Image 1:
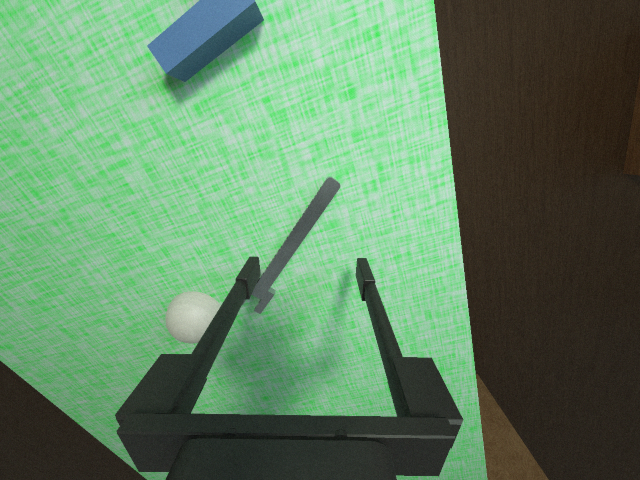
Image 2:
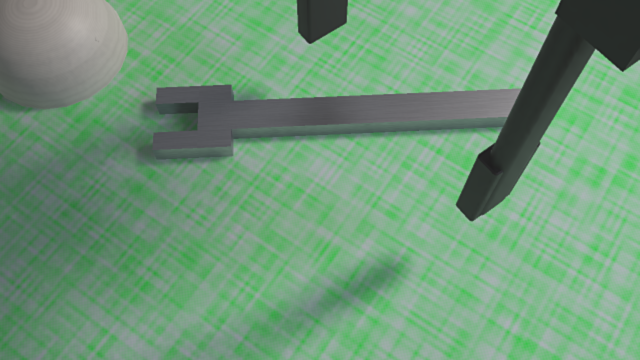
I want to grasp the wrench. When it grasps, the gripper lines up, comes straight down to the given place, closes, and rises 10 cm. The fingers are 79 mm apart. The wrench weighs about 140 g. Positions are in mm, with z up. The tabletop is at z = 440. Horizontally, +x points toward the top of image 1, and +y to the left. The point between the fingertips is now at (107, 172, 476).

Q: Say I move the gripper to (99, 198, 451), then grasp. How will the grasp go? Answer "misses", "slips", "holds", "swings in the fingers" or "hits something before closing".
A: misses
